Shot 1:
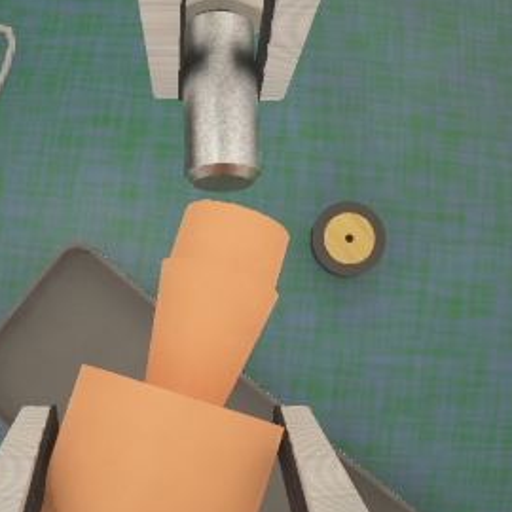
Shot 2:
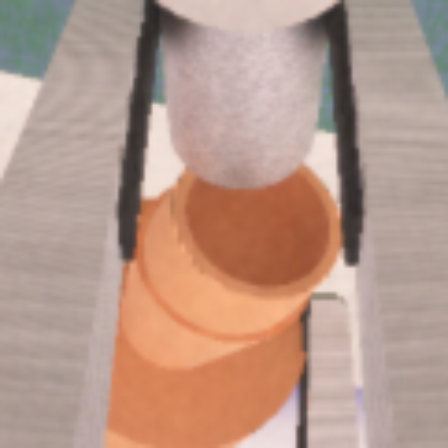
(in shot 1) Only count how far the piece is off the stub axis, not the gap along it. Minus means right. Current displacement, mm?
-3.1 mm

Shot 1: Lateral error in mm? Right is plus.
3.1 mm

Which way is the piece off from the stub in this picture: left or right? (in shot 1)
right

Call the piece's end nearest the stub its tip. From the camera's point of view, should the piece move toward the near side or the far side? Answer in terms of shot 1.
Toward the far side.

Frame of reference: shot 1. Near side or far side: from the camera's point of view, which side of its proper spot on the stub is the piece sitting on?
Near side

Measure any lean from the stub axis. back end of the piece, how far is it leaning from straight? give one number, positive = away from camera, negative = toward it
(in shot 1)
-5°

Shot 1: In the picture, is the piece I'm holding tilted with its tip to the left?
No

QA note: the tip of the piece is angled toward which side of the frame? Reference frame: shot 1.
Right

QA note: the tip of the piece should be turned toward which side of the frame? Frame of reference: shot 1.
Left
